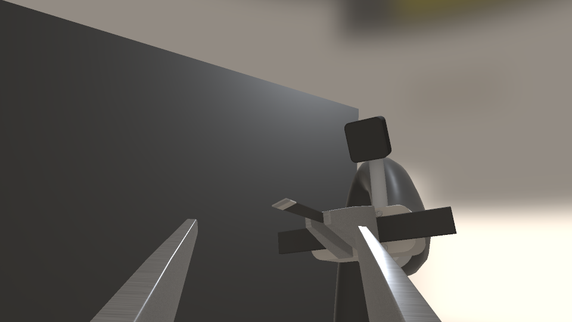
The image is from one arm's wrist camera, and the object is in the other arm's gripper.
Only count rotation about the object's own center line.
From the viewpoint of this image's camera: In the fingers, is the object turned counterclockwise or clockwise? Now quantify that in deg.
Counterclockwise, 15 degrees
